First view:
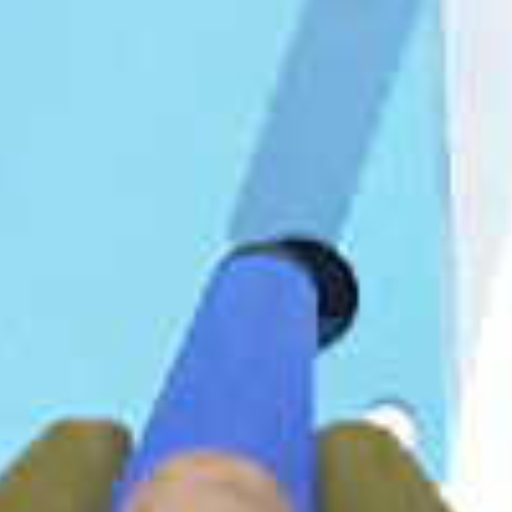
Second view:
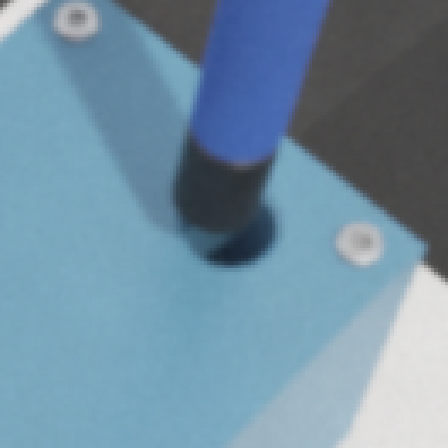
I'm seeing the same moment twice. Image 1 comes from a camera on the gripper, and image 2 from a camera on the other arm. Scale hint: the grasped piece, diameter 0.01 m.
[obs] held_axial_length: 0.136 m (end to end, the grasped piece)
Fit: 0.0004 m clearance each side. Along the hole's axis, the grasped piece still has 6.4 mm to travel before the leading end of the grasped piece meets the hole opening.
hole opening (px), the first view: (299, 297)
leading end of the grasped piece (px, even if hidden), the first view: (262, 296)
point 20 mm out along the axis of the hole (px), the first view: (279, 320)
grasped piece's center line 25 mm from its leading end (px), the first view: (255, 328)
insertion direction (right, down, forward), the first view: [0.06, -0.12, 0.99]
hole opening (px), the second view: (229, 222)
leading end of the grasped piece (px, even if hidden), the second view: (214, 201)
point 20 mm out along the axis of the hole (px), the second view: (254, 114)
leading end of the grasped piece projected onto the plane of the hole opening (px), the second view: (207, 233)
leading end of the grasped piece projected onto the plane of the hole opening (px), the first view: (269, 289)
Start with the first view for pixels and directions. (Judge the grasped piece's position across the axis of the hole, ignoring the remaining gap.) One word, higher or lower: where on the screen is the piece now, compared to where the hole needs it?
higher
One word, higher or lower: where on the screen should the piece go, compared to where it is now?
lower
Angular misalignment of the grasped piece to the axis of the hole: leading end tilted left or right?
left
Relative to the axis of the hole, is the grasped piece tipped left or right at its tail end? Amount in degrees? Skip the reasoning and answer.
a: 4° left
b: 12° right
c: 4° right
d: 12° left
c
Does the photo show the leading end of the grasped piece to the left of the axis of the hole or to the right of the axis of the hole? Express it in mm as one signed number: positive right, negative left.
-2.8
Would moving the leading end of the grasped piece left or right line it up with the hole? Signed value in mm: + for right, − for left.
2.8
